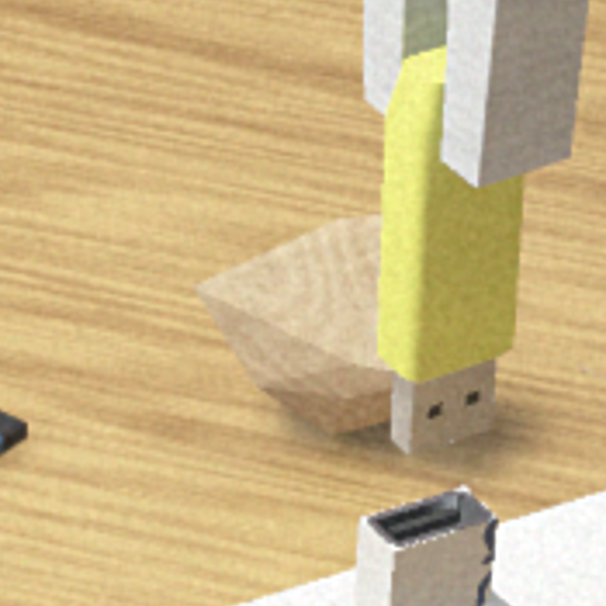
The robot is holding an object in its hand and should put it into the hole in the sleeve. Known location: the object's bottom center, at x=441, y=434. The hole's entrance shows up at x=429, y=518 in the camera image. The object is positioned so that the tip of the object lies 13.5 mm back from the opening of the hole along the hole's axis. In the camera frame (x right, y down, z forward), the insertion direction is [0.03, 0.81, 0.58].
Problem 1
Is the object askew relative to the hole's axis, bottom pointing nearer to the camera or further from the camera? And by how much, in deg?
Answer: 1 degree further
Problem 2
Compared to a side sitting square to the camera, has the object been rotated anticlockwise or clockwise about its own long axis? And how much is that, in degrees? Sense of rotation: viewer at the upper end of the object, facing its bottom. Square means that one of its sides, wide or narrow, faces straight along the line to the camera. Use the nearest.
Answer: 35 degrees anticlockwise
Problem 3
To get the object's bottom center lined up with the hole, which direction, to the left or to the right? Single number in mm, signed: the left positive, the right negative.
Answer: +0.5
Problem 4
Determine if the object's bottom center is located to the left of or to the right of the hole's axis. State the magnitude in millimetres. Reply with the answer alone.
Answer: 0.5 mm right
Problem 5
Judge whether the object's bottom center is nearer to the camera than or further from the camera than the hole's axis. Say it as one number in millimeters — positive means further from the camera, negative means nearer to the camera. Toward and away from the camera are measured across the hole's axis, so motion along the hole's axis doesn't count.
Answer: -1.4
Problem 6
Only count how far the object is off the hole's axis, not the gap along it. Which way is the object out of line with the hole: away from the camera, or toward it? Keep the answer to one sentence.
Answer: It is out of line toward the camera.
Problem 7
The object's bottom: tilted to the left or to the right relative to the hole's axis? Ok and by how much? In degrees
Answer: 2 degrees right
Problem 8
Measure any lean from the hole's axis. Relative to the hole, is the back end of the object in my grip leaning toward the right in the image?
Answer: No
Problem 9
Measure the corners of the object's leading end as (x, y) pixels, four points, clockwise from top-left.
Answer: x=389, y=439, x=473, y=410, x=493, y=429, x=409, y=458
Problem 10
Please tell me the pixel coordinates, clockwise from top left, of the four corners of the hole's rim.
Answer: x=373, y=520, x=461, y=493, x=484, y=515, x=397, y=542
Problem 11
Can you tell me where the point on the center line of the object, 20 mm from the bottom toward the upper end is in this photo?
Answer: x=448, y=295
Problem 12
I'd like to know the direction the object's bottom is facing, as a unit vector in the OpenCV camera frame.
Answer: [0.07, 0.80, 0.59]
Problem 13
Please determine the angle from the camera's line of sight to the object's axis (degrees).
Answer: 55
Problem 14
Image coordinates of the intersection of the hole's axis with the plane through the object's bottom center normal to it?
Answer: x=438, y=427
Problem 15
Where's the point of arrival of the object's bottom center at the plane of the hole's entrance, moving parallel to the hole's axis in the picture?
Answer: x=432, y=524
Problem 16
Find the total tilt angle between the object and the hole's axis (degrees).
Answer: 3
